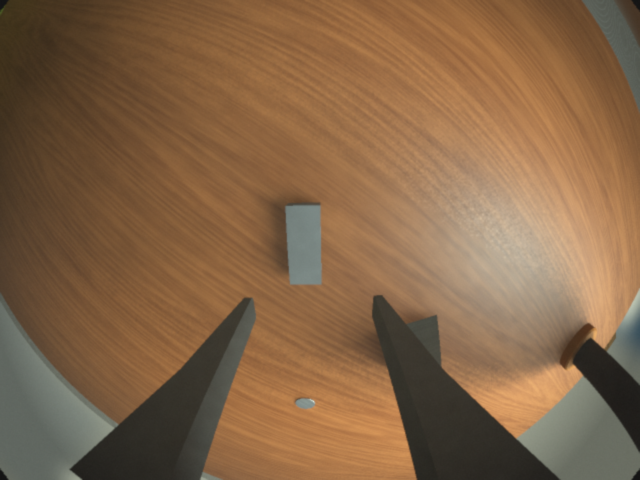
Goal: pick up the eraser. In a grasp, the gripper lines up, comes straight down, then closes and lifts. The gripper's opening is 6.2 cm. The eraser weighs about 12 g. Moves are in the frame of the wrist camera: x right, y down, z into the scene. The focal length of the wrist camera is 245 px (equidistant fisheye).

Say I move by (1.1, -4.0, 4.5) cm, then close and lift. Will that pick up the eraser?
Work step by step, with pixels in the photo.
Open fingertips: (285, 233) and (374, 231)
Their height above the table: 0.2 cm
Way in: clear.
The fingers overlap it by 1.0 cm from their tips.
Width at the pads: 2.1 cm
Once gripped, the pads press on it head-on.
Weight: about 12 g
Center of mass: (304, 244), 0.7 cm horizontally from the middle of where it's gripped
The pads can hold that.
Answer: Yes

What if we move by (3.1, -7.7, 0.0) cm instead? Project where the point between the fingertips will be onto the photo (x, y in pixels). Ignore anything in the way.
(371, 160)

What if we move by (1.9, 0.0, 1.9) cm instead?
(346, 298)

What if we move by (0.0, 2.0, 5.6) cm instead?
(315, 312)

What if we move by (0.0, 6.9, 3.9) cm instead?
(315, 379)

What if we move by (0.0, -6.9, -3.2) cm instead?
(310, 152)

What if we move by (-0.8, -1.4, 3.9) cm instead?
(303, 271)

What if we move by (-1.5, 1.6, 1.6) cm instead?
(289, 326)
